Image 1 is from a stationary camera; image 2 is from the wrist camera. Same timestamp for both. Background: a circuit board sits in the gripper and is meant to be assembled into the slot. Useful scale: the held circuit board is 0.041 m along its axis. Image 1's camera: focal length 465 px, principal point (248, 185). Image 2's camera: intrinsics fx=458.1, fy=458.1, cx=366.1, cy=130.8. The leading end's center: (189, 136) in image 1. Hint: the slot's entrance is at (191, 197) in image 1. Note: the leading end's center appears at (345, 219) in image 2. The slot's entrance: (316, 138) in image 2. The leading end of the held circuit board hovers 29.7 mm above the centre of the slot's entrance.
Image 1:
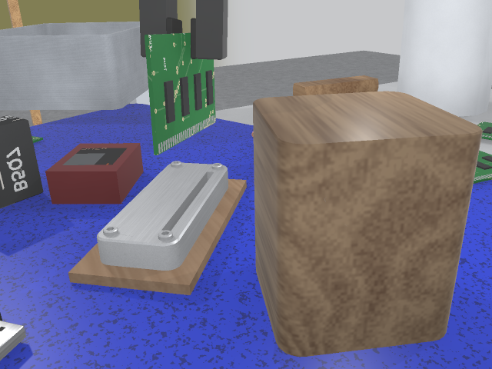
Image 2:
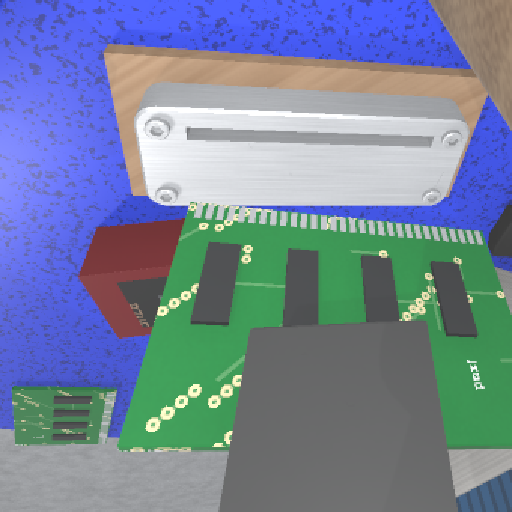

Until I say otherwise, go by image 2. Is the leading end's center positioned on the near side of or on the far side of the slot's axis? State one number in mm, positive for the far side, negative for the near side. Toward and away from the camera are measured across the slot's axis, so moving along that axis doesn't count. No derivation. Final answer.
-1.7
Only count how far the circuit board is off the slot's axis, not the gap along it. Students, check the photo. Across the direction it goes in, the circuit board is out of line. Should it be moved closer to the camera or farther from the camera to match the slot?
Farther
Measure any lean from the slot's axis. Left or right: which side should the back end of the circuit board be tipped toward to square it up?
Right
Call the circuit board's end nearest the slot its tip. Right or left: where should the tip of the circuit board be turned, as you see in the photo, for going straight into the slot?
left
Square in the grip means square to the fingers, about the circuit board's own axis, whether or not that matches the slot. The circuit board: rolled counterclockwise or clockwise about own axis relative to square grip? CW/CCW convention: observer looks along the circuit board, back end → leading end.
clockwise
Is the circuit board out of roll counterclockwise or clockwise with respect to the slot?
clockwise
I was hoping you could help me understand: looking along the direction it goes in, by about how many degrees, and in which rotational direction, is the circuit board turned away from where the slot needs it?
4° clockwise
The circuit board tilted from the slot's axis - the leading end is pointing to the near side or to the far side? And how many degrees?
far side, 1°
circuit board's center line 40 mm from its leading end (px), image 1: (183, 36)
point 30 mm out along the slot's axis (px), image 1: (186, 133)
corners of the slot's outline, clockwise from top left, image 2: (185, 127), (434, 136), (430, 147), (187, 139)
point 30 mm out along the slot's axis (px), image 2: (326, 228)
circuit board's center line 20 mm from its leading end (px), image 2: (350, 307)
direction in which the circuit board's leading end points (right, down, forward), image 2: [-0.08, -0.62, 0.78]
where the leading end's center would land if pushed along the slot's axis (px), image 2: (332, 131)
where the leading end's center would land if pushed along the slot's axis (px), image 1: (194, 201)
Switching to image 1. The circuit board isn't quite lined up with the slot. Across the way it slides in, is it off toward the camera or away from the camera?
toward
